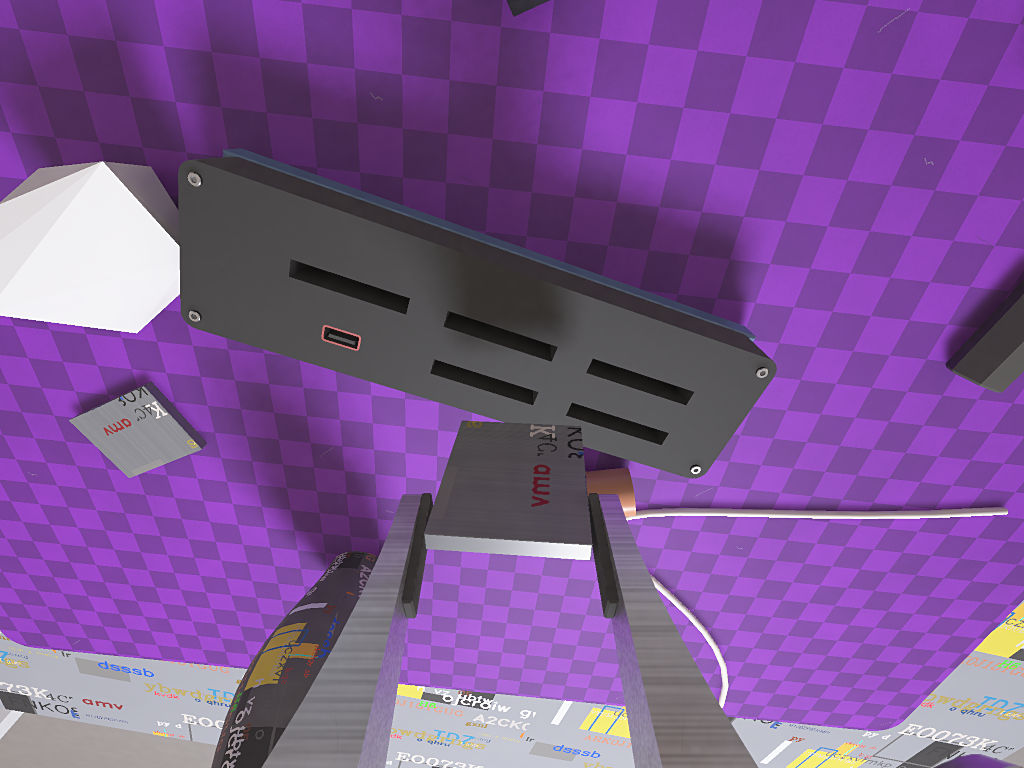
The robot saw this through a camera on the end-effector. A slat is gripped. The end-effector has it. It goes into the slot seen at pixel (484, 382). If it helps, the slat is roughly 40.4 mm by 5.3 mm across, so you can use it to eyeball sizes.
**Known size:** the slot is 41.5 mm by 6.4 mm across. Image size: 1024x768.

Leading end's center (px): (520, 429)
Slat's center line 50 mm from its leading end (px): (507, 541)
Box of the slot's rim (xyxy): [430, 359, 538, 405]
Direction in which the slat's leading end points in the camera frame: [0.08, -0.46, 0.88]
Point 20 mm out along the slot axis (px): (479, 410)
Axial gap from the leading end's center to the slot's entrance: 23.3 mm
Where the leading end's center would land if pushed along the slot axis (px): (521, 395)
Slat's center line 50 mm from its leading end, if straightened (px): (516, 545)
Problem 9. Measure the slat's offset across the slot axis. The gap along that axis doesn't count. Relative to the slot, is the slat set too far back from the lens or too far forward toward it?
Too far back from the lens, 3.6 mm.
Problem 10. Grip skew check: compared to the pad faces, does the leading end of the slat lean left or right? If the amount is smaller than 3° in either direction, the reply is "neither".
Right
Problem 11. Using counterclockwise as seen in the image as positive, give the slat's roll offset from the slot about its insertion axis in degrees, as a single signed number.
19
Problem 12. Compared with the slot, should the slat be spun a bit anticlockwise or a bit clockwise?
clockwise
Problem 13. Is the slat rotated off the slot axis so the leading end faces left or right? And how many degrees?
Right, 3°
